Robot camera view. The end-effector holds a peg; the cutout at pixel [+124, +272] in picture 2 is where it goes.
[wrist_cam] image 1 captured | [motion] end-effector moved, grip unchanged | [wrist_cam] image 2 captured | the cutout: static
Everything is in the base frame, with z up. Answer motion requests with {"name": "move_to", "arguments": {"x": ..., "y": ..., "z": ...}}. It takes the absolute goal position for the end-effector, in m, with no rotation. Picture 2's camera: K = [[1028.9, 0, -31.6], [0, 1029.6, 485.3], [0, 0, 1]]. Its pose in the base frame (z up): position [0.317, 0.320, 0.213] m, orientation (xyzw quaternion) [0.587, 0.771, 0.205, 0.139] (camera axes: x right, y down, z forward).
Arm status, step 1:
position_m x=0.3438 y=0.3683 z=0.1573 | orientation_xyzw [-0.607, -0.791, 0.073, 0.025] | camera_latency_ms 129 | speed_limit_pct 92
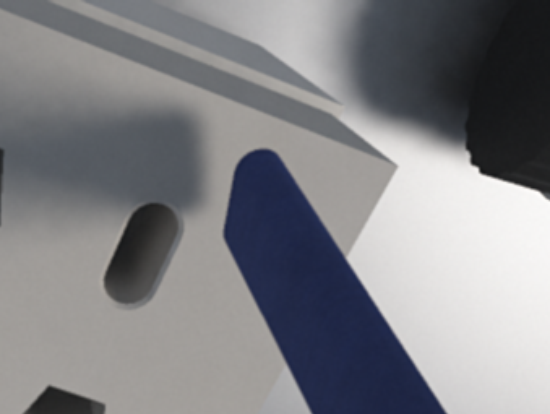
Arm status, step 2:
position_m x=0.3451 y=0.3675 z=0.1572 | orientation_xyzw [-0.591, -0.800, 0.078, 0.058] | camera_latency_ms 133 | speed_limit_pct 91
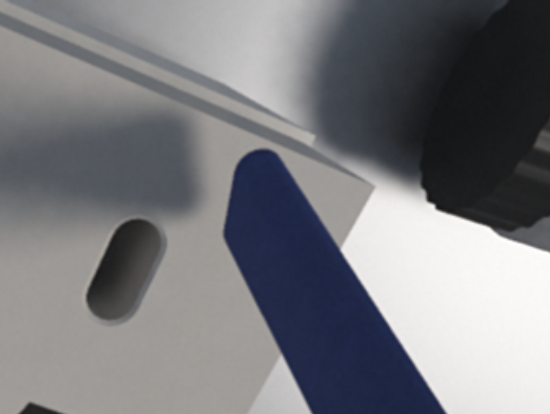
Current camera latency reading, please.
133 ms
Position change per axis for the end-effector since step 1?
x=0.0013 y=-0.0008 z=-0.0001
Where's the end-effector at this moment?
x=0.3451 y=0.3675 z=0.1572
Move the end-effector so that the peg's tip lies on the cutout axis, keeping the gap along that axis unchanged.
{"name": "move_to", "arguments": {"x": 0.3587, "y": 0.3588, "z": 0.1572}}
